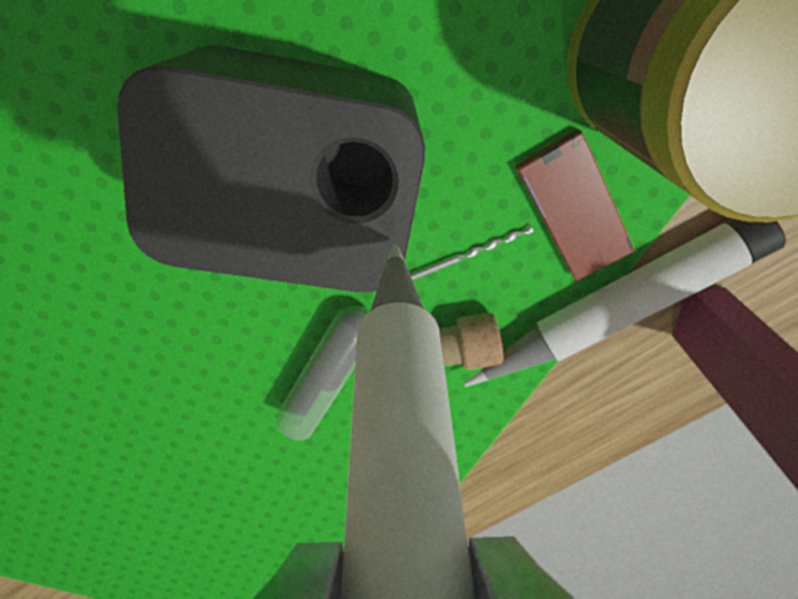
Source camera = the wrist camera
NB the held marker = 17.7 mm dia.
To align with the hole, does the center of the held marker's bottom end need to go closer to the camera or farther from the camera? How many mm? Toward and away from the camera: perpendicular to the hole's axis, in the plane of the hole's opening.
Closer, 16 mm

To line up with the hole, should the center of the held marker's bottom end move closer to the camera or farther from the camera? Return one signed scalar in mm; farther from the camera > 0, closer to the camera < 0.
-16

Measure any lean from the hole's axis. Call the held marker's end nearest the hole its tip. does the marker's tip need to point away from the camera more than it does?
yes

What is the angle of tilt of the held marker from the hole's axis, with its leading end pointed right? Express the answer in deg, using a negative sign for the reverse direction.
-0.3

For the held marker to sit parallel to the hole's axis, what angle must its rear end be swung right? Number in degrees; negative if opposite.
-0.3
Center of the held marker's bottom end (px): [394, 246]
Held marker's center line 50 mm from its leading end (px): [399, 371]
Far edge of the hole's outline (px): [353, 218]
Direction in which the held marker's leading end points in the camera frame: [-0.02, -0.57, 0.82]
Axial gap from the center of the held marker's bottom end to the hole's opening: 4 mm
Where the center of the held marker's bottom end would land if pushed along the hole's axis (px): [394, 240]
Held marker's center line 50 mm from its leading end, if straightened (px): [399, 354]
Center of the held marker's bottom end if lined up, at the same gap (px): [353, 187]
